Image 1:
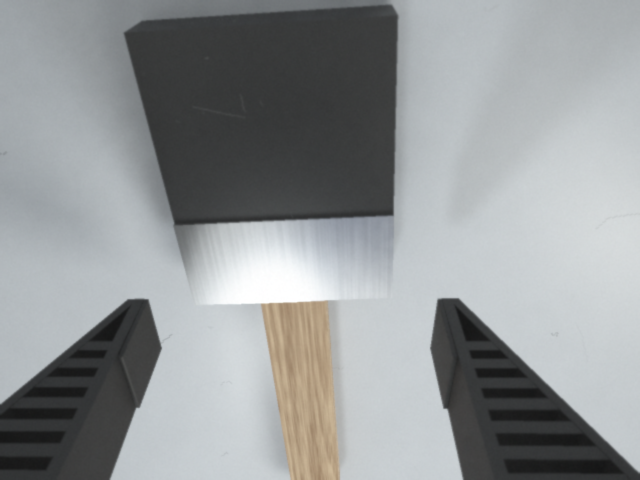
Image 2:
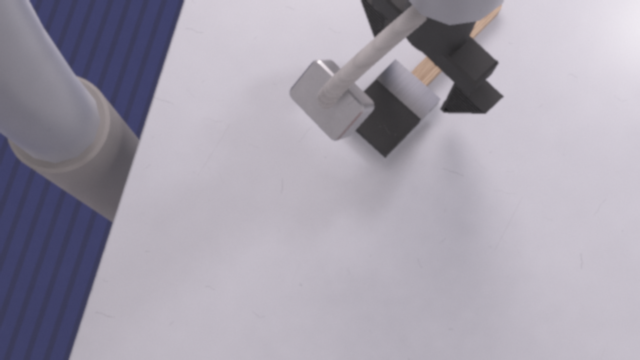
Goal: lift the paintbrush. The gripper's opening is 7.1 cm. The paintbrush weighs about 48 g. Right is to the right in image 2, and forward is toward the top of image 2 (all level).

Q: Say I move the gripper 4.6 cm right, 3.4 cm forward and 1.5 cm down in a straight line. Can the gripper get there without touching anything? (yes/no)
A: yes
